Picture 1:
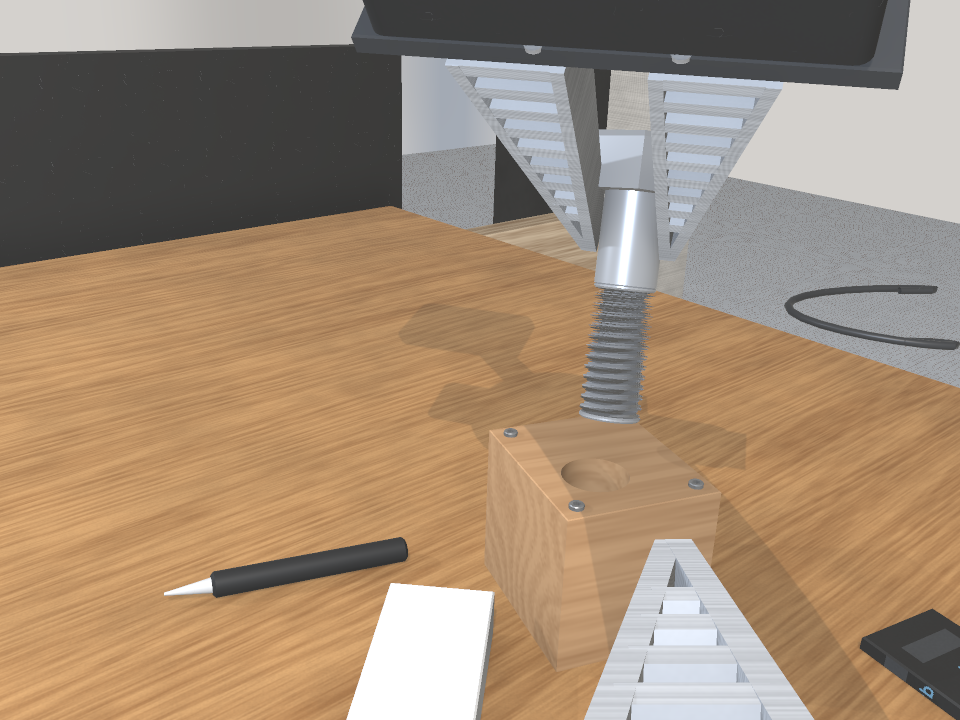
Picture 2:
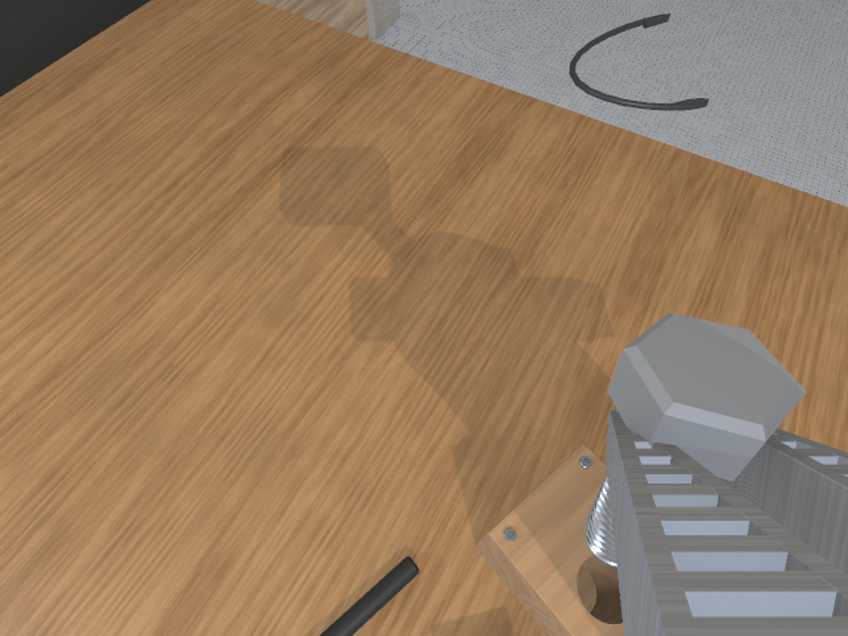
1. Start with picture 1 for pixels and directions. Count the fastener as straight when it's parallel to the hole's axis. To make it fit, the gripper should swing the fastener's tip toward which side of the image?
Right
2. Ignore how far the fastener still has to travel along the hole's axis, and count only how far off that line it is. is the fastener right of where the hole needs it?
yes
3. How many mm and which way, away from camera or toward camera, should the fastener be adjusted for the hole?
14 mm toward the camera.
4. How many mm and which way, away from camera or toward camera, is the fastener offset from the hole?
14 mm away from the camera.
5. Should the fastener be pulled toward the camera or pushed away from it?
pulled
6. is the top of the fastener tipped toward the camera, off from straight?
no
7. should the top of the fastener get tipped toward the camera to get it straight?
yes
